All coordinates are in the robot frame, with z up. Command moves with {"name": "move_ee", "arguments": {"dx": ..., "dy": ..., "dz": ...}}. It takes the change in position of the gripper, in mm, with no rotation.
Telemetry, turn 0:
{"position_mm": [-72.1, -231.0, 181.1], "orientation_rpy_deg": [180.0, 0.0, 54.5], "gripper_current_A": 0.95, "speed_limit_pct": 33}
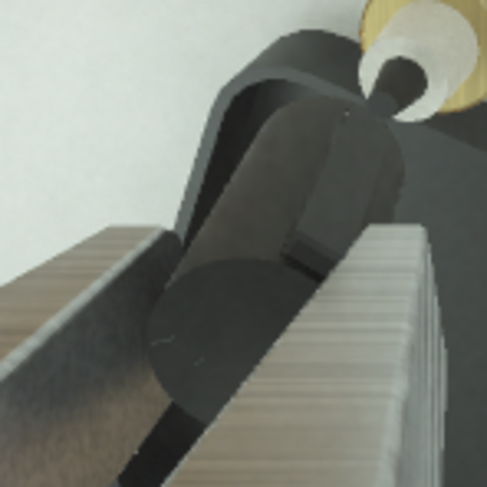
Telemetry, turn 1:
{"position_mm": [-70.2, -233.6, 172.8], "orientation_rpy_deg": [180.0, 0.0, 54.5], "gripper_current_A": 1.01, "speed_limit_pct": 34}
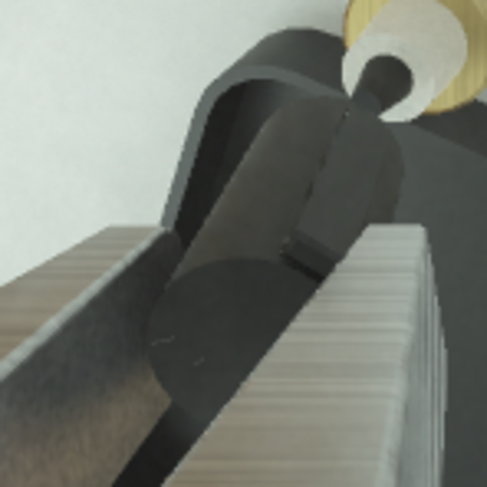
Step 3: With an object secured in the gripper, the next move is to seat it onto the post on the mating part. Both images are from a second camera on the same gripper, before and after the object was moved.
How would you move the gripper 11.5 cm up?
{"name": "move_ee", "arguments": {"dx": 0.0, "dy": 0.0, "dz": 115.0}}
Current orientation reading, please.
[180.0, 0.0, 54.5]
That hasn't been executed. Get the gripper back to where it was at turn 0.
{"name": "move_ee", "arguments": {"dx": -1.9, "dy": 2.6, "dz": 8.3}}
